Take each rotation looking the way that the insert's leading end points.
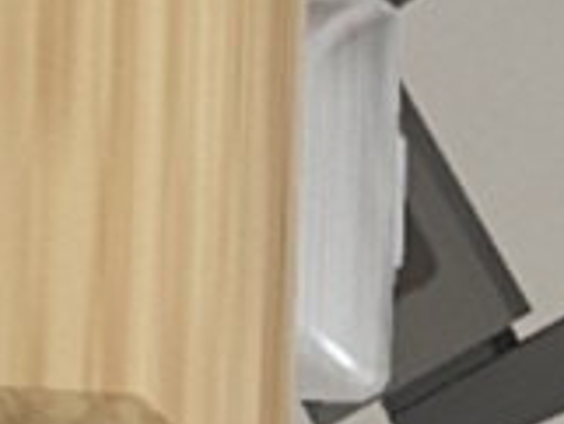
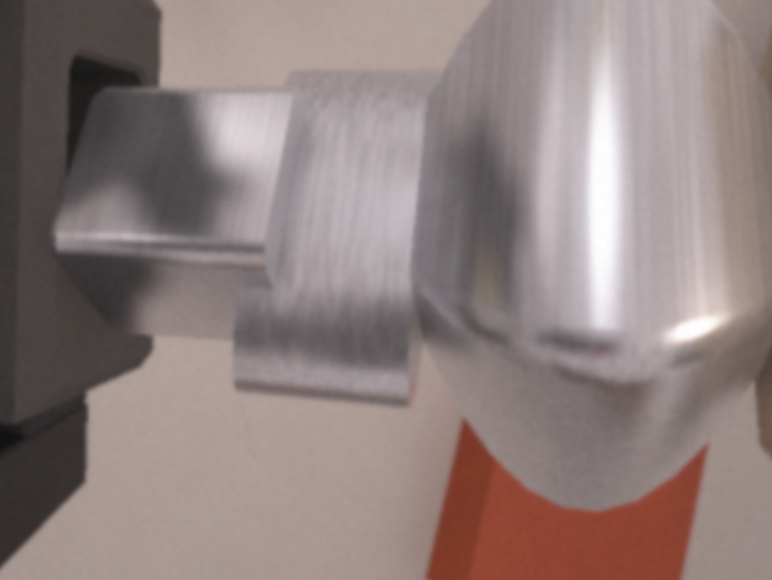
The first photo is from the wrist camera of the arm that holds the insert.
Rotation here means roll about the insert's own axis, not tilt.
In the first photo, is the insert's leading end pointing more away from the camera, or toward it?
Away
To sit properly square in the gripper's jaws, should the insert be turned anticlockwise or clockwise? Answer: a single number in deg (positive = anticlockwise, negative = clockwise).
0
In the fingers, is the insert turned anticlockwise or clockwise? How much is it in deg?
0 deg
